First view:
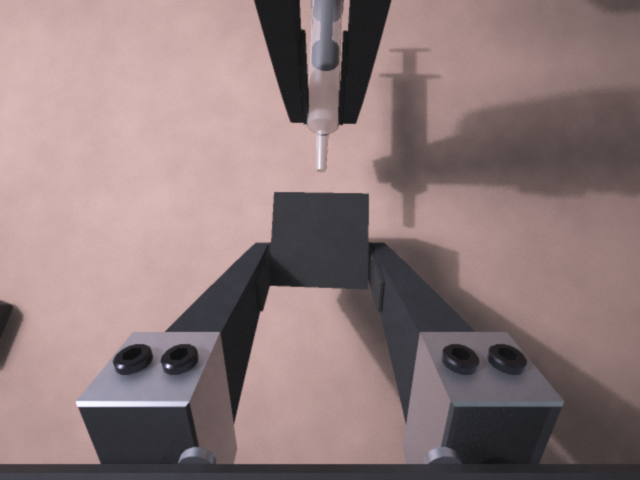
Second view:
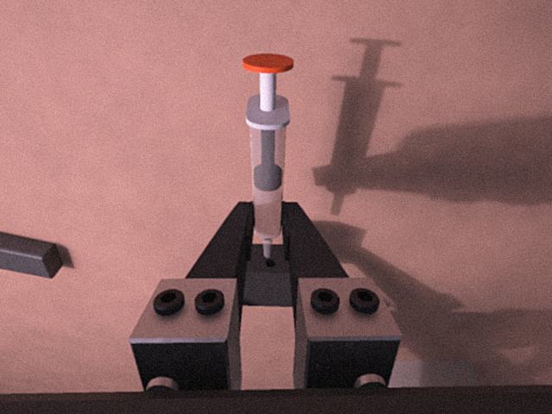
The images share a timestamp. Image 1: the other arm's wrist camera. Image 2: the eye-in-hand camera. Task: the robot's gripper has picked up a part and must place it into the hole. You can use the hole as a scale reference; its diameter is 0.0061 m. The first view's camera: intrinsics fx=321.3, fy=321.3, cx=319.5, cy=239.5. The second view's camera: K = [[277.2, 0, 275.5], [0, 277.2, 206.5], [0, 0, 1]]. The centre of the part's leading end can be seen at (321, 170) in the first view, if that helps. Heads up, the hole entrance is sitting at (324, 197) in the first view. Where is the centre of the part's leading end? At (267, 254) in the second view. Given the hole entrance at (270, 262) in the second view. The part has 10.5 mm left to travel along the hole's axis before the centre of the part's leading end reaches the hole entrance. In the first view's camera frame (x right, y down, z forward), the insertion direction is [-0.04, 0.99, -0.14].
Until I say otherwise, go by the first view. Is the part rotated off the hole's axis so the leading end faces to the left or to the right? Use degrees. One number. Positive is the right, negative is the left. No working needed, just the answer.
0
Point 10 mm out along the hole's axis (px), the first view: (325, 174)
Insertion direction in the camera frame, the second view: [-0.02, 0.74, 0.67]
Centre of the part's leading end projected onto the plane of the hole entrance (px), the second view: (267, 266)
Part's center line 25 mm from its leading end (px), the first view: (323, 113)
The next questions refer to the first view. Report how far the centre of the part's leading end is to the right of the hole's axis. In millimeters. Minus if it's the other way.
-1.8
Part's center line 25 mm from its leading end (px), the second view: (267, 222)
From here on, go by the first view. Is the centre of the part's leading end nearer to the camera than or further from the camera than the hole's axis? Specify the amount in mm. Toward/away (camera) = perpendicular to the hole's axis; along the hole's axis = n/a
2.3 mm nearer
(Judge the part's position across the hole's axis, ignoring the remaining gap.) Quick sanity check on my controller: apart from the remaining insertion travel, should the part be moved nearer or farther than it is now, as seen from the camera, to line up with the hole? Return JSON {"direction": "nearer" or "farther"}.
{"direction": "farther"}
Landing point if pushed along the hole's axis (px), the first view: (320, 195)
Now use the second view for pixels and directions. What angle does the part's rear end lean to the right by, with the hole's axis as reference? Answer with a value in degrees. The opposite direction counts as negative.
0
